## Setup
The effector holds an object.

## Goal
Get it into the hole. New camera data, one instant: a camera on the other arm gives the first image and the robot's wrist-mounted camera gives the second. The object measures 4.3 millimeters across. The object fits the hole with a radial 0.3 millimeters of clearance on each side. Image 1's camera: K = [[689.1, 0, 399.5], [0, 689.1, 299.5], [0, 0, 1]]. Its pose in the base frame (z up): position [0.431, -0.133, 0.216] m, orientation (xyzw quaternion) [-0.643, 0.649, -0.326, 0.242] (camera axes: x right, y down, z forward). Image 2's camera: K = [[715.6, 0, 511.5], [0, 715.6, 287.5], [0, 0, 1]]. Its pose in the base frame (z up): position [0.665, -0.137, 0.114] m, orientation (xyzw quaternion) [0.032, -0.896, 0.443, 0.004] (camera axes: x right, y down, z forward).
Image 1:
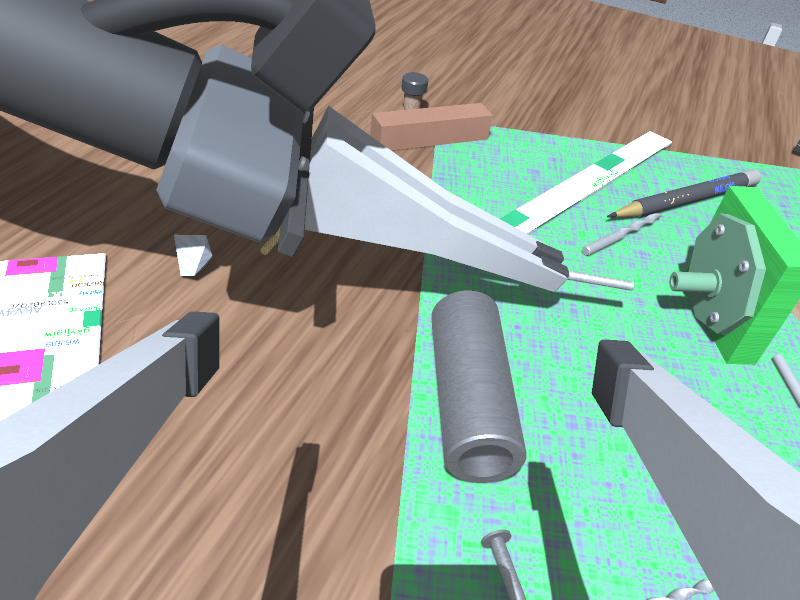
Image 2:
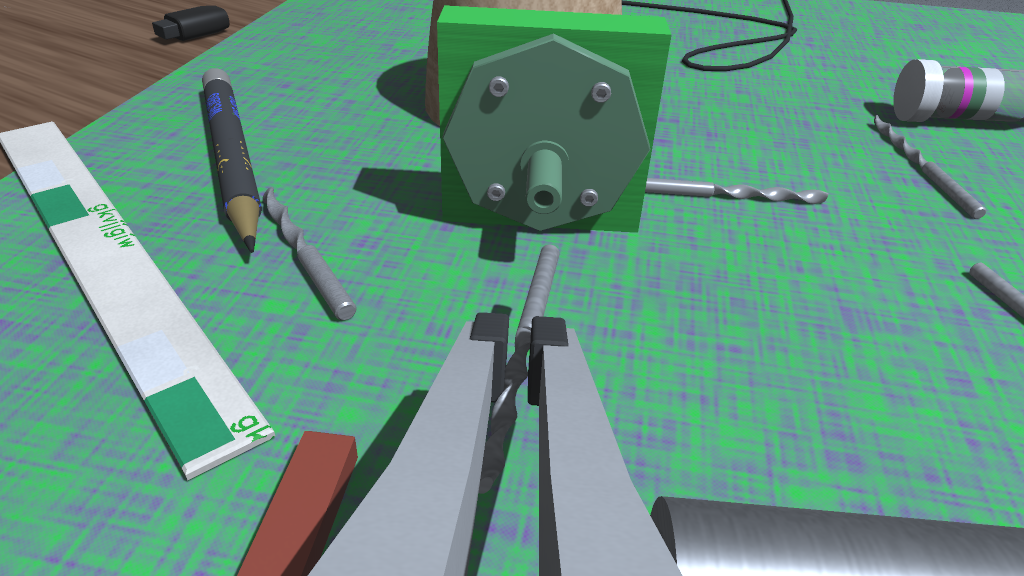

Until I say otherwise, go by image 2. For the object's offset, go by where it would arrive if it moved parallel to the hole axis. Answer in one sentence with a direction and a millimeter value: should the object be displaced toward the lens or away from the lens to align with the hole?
It should be displaced 2.5 mm toward the lens.

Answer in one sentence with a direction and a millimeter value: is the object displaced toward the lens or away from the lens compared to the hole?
It is displaced 2.5 mm away from the lens.

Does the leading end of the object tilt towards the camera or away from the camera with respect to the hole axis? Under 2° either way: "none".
away

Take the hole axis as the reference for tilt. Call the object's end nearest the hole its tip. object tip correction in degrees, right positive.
-8

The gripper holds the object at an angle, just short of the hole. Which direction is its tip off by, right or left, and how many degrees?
Right, 8 degrees

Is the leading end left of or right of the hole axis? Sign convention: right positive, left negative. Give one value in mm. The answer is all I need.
1.9
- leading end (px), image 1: [632, 286]
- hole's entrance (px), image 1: [673, 281]
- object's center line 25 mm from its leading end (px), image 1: [579, 276]
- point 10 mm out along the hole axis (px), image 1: [652, 280]
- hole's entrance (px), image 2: [543, 199]
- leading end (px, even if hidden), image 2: [550, 251]
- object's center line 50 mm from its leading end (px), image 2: [508, 399]
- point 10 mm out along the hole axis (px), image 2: [542, 220]
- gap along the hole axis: 19.4 mm
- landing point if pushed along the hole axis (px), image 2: [551, 208]
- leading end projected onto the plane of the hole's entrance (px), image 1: [673, 288]
